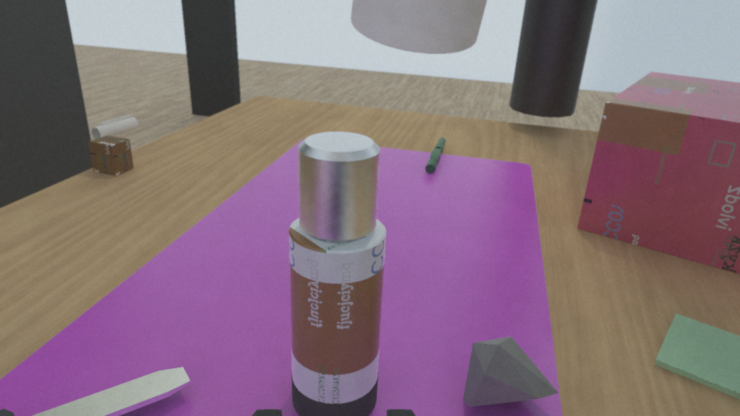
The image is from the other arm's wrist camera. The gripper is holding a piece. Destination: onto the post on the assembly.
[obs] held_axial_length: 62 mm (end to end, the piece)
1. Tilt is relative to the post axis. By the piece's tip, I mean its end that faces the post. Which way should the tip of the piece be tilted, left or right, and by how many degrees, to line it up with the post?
Right, 5 degrees
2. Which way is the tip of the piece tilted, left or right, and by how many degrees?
Left, 5 degrees
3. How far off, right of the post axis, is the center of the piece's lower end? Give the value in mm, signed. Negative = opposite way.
+19
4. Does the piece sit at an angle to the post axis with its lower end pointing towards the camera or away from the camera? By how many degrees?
14° away
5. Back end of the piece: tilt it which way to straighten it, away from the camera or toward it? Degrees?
Away from the camera, 14°
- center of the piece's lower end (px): (413, 27)
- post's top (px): (339, 141)
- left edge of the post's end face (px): (305, 139)
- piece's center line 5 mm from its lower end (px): (417, 8)
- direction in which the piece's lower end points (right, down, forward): [-0.13, 0.77, 0.62]
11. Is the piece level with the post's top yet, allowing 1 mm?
no
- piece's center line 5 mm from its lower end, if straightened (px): (415, 7)
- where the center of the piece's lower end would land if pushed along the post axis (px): (405, 143)
